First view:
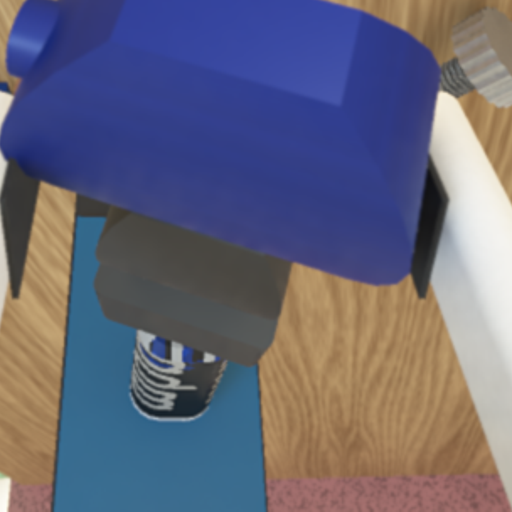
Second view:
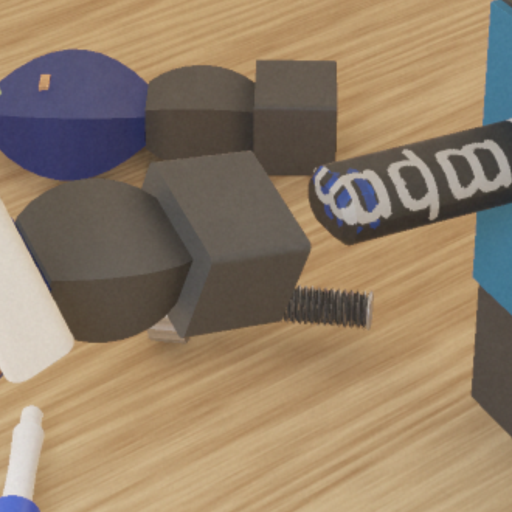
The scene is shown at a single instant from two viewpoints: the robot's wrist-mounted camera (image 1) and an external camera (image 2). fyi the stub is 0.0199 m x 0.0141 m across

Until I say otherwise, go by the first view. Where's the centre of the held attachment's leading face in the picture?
[195, 279]

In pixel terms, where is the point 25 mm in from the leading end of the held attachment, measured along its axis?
[200, 244]

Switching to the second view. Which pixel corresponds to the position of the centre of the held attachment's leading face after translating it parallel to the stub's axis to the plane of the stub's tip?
[325, 220]

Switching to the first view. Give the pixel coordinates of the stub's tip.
[189, 320]

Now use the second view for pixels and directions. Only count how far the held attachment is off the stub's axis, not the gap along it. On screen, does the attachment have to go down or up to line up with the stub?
Up

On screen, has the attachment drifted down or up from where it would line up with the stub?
Down

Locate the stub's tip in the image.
[325, 207]

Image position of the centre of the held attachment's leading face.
[265, 235]

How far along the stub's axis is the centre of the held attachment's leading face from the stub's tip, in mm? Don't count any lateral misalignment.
13.8 mm

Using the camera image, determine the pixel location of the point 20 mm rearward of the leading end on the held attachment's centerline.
[179, 248]

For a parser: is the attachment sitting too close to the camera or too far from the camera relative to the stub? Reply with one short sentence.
It is too far from the camera.

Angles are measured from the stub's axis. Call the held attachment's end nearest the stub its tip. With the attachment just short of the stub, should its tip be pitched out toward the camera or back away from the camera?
Out toward the camera

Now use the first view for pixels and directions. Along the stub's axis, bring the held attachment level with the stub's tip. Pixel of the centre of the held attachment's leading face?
[188, 305]

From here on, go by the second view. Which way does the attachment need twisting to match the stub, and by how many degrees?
Counterclockwise, 17°

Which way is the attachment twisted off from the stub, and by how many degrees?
Clockwise, 17°

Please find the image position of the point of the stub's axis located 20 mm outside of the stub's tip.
[237, 230]

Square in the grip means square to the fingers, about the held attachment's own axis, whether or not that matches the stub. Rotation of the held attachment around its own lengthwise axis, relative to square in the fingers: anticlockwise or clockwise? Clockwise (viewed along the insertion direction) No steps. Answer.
Clockwise

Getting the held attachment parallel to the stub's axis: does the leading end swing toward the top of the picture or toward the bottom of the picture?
Up

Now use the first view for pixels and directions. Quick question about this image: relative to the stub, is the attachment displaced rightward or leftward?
It's displaced leftward.

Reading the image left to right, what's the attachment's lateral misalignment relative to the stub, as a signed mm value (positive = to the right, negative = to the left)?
-1.0 mm
